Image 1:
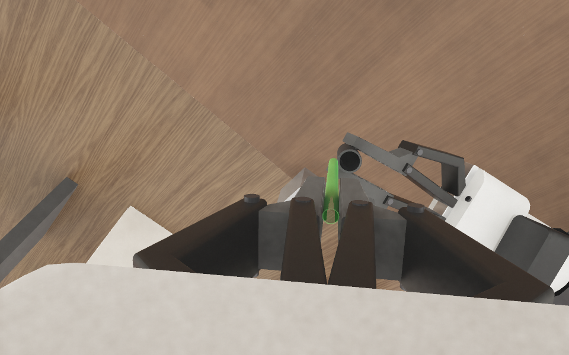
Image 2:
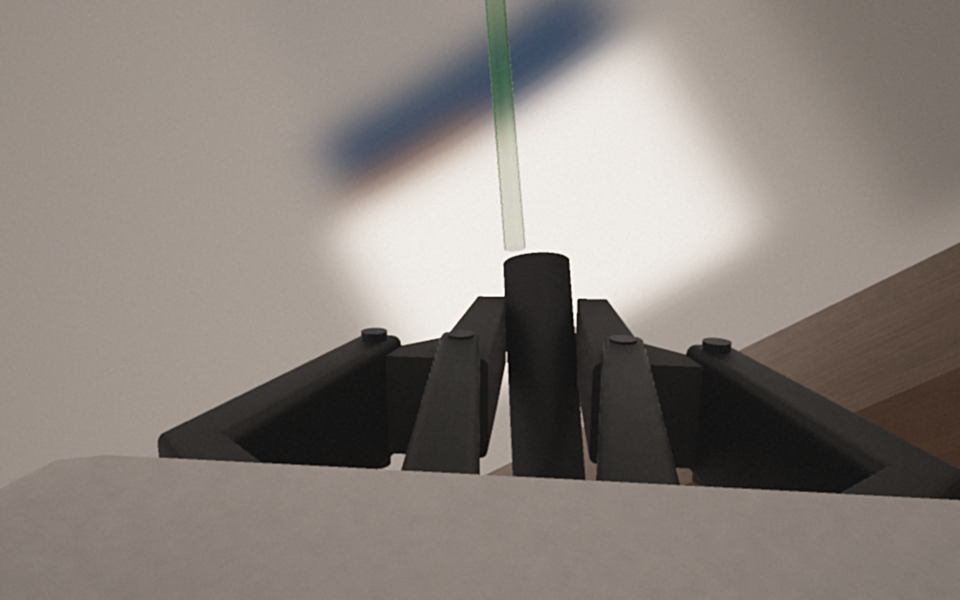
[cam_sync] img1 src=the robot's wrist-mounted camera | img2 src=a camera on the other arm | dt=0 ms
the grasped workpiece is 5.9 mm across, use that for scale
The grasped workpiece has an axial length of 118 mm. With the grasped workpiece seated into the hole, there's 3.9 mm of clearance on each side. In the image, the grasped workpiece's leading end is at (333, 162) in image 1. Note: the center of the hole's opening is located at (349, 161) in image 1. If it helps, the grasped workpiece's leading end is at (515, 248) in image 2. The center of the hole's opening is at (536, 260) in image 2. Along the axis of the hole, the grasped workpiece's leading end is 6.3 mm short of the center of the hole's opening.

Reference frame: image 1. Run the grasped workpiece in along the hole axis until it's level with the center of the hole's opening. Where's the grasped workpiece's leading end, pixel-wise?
(333, 161)
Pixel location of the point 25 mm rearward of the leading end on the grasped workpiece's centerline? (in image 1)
(333, 169)
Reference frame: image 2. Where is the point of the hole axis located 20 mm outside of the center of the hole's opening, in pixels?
(531, 184)
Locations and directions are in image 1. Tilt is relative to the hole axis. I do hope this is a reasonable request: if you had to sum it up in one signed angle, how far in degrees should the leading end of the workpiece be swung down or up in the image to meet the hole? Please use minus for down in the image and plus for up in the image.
-2°
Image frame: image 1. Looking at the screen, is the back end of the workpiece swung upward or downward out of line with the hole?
downward
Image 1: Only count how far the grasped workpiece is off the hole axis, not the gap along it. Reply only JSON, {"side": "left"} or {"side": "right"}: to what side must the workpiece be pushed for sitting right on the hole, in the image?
{"side": "right"}
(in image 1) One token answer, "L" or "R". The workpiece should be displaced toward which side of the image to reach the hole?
R
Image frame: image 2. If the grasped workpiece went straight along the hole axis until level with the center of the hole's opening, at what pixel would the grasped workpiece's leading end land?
(516, 271)
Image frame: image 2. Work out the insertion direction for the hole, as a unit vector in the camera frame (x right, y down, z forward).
[0.04, 0.98, -0.21]
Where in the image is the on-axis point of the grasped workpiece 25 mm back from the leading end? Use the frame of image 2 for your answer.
(507, 160)
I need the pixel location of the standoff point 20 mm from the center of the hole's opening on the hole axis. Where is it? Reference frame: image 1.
(350, 165)
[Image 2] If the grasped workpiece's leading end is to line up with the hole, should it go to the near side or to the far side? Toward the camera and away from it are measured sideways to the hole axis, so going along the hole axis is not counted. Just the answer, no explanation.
Near side
